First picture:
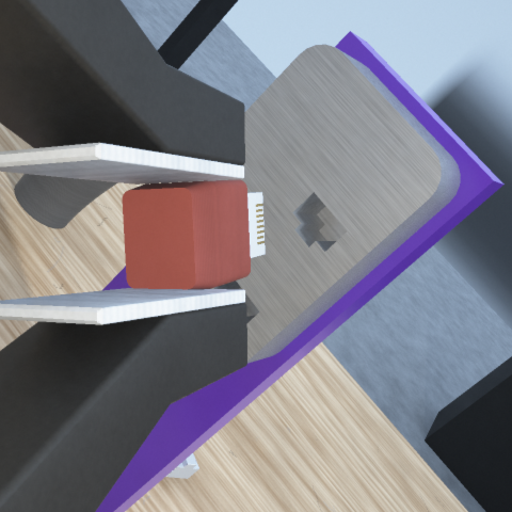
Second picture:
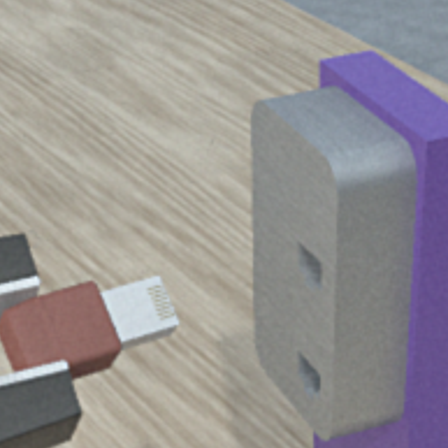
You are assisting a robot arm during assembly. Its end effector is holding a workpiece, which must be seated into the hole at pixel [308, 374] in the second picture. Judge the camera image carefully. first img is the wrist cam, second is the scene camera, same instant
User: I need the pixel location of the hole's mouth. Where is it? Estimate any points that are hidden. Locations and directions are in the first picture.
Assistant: (235, 301)
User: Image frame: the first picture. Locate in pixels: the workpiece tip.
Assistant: (248, 223)
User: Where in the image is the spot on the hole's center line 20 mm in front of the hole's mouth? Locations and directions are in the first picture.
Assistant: (192, 307)
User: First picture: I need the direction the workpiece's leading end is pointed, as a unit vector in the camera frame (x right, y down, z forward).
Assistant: [0.44, -0.08, 0.90]
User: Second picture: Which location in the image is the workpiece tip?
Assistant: (165, 305)
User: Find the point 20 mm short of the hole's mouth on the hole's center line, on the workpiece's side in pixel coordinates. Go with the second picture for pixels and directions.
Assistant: (229, 394)
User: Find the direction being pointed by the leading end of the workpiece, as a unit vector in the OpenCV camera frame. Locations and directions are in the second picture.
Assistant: [0.89, -0.31, 0.34]
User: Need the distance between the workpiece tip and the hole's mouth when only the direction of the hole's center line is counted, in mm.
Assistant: 34
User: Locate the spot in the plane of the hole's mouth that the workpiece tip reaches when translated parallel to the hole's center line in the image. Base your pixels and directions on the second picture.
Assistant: (310, 271)
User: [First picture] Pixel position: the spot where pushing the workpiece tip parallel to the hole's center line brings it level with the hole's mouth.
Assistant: (315, 226)
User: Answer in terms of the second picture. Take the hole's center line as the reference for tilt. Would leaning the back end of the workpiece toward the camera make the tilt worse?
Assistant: Yes
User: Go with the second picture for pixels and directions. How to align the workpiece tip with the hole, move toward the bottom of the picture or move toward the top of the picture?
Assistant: Down
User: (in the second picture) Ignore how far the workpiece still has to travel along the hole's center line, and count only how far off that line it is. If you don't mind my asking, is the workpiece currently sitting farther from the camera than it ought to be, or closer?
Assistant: closer
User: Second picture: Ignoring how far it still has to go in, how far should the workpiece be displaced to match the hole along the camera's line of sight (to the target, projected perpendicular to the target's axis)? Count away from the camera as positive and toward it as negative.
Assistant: +15 mm
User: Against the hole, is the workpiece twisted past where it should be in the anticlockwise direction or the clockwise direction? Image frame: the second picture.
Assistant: clockwise
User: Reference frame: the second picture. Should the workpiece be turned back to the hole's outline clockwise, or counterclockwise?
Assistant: counterclockwise
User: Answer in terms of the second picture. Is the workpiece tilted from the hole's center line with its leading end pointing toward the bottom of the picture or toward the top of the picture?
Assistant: Up
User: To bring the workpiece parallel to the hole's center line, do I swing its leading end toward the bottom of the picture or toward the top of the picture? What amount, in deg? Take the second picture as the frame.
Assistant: 4° down
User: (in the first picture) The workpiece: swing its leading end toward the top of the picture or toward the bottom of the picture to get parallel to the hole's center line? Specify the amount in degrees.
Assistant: 5° down
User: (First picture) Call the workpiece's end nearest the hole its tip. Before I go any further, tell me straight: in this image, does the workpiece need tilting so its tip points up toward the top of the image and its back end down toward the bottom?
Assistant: No
